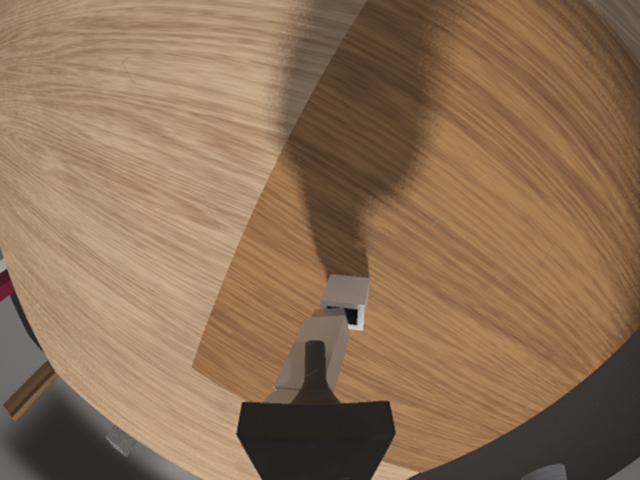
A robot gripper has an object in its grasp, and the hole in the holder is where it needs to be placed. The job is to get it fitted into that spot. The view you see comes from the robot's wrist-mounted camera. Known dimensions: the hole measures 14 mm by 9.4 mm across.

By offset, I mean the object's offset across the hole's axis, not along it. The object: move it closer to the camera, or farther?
Closer

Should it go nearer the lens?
Yes

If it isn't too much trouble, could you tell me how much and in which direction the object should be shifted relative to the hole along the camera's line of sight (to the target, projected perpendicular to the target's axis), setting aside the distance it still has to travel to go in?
1 mm toward the camera

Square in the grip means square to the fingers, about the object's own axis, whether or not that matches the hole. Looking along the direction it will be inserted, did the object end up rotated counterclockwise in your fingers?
Yes

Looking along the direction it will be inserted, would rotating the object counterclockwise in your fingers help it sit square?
No

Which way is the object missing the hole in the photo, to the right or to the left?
It's missing it to the left.

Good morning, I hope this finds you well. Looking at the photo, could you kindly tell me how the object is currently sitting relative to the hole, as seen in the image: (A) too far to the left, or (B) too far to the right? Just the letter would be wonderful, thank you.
A

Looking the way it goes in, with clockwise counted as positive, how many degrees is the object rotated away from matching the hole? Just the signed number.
-15
